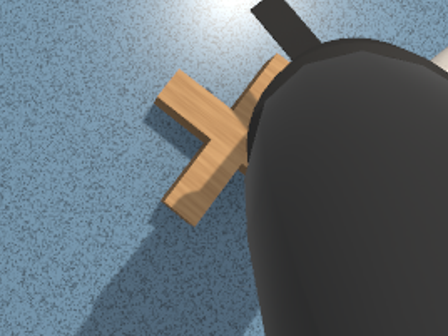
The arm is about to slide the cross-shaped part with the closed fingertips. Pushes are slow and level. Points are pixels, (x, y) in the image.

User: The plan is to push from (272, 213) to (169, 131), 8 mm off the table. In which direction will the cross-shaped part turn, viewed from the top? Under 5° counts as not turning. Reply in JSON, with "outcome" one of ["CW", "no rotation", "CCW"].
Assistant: {"outcome": "CW"}
